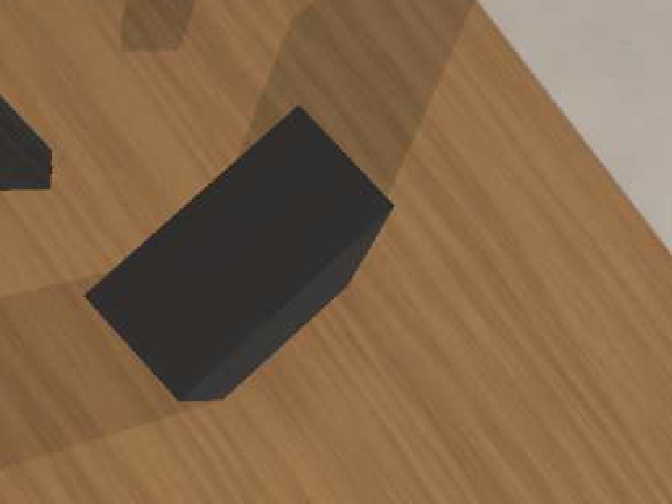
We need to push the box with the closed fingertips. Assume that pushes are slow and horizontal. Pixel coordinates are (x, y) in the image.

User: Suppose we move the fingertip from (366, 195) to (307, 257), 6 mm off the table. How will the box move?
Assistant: It slides along with almost no turn.
